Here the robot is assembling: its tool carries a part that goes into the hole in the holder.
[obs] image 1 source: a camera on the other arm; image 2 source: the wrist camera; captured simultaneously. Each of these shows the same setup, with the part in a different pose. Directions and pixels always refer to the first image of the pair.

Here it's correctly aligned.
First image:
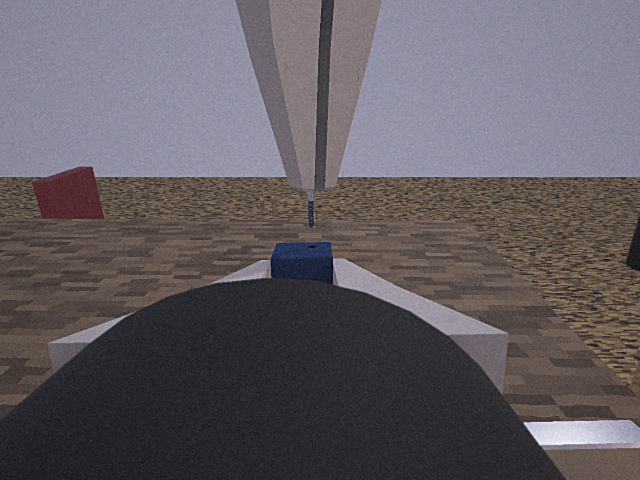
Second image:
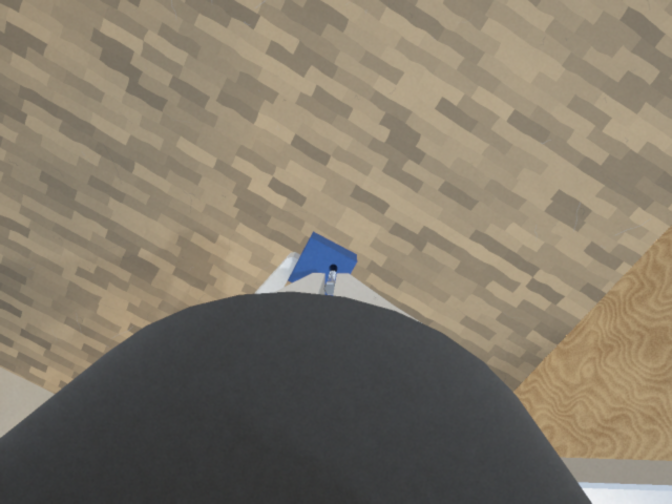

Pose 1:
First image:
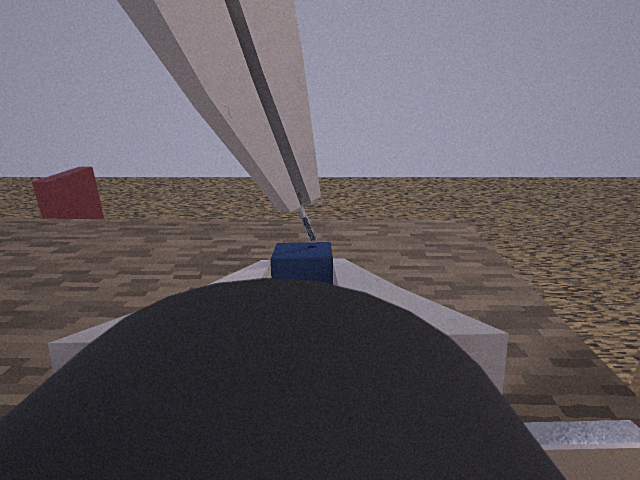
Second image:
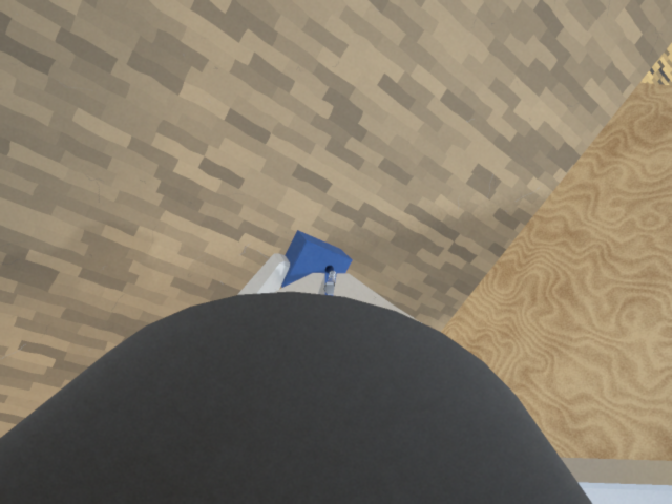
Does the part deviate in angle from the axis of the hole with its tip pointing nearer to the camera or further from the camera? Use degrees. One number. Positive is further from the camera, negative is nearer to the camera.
+3
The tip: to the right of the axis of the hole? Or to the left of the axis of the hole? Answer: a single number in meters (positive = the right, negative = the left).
+0.0008
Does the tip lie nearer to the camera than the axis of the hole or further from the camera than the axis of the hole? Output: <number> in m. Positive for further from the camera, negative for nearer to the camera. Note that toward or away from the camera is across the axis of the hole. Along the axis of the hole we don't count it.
-0.0006

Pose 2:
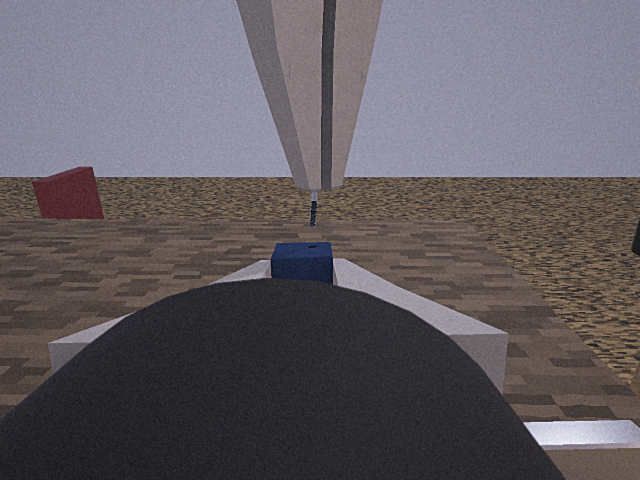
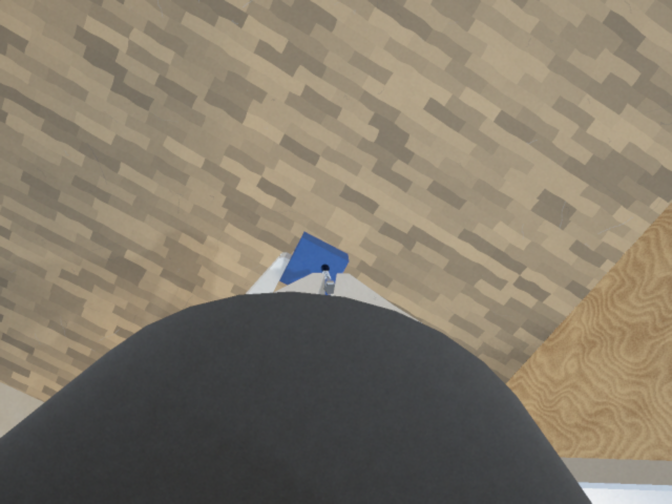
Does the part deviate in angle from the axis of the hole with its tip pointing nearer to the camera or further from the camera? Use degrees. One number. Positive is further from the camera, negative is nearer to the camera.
-3
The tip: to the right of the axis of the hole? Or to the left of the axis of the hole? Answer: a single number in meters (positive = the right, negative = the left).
+0.0003
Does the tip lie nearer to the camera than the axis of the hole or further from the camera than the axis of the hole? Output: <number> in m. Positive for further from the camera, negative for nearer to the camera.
+0.0001
